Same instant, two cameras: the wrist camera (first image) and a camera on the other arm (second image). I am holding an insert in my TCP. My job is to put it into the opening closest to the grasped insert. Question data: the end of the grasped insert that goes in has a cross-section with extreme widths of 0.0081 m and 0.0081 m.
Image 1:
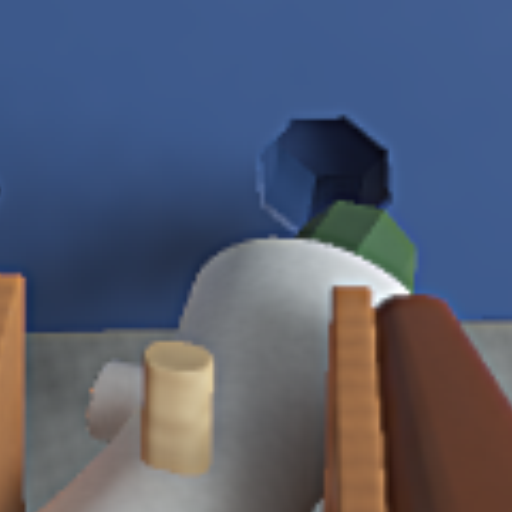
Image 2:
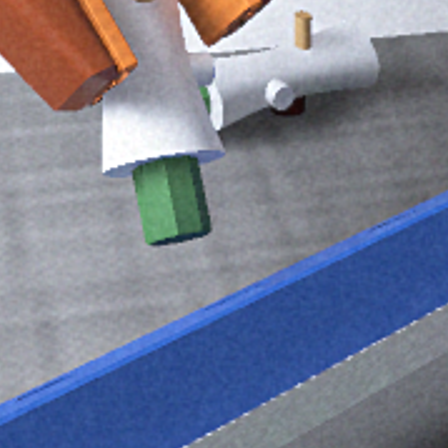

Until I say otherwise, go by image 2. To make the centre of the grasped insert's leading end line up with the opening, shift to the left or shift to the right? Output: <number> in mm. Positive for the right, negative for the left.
3.5

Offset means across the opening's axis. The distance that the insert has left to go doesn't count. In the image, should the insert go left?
No

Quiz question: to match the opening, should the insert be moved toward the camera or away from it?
Away from it

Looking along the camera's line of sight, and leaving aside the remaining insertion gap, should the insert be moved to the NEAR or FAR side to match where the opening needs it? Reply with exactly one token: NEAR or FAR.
FAR

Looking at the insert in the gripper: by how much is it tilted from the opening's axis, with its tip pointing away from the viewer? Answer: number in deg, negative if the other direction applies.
-7

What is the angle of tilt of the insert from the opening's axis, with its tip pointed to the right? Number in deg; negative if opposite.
-12

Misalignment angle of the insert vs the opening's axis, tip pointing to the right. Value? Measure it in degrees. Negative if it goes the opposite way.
-12

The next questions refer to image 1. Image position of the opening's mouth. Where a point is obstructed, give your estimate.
[323, 178]

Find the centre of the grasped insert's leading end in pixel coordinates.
[360, 255]

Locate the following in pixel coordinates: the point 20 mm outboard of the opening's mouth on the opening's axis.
[295, 316]

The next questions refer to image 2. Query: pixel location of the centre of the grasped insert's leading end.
[179, 239]

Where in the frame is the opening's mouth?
[234, 296]

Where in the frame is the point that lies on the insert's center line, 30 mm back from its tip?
[136, 20]

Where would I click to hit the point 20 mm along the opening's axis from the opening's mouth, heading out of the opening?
[172, 156]

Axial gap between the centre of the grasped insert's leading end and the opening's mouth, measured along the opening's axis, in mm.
9.7 mm

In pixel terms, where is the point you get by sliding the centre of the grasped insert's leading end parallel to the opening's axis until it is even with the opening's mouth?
[209, 307]

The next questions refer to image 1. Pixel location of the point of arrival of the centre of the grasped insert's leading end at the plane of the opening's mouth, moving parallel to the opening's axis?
[369, 192]
